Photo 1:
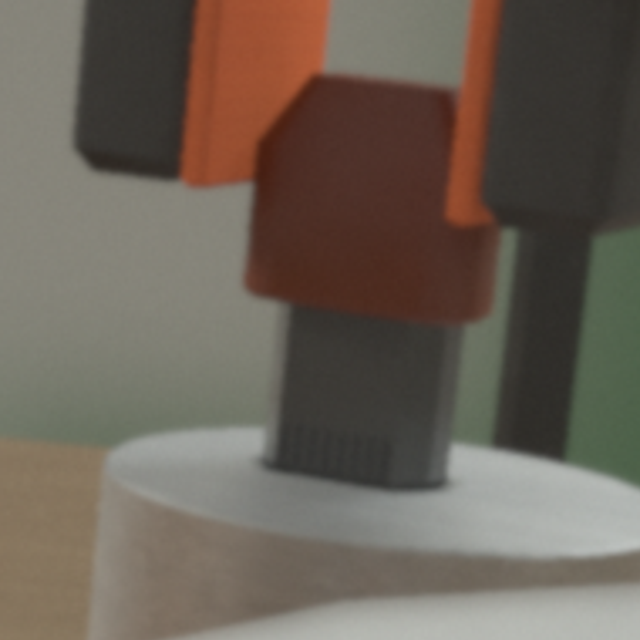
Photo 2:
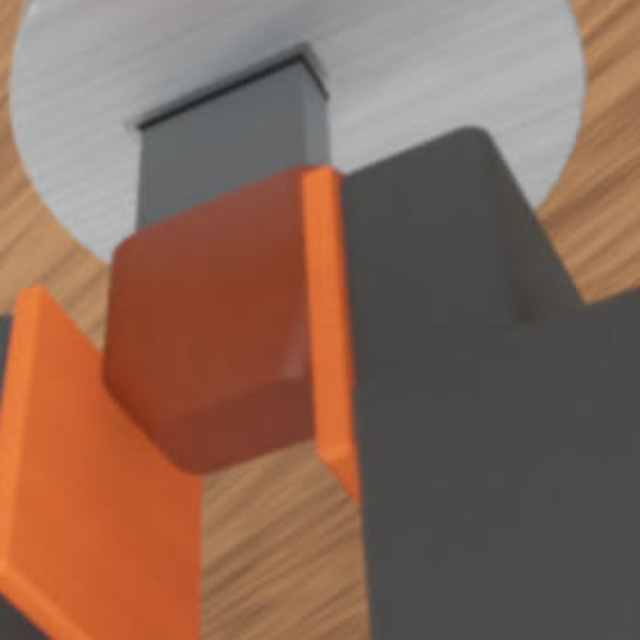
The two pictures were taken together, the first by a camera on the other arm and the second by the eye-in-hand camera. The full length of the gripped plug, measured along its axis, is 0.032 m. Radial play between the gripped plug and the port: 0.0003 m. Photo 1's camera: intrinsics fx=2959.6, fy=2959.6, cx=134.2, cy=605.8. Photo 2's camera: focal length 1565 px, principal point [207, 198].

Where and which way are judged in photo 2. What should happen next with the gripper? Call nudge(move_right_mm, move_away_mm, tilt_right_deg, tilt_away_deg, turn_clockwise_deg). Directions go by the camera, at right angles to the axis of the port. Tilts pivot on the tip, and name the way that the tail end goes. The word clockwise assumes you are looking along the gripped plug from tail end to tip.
nudge(-0.1, -0.2, 0, 0, 0)
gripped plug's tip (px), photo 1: [347, 472]
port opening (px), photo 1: [348, 473]
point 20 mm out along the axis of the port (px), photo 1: [374, 235]
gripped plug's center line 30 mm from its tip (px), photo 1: [387, 111]
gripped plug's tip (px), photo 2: [241, 127]
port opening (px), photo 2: [240, 123]
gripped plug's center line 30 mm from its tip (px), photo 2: [244, 400]
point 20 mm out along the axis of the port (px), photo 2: [242, 293]
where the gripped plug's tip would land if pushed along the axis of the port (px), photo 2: [241, 126]
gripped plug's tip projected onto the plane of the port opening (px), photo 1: [347, 474]
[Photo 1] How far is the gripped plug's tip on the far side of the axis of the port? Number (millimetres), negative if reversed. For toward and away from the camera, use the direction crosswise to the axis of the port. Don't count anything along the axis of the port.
-0.2
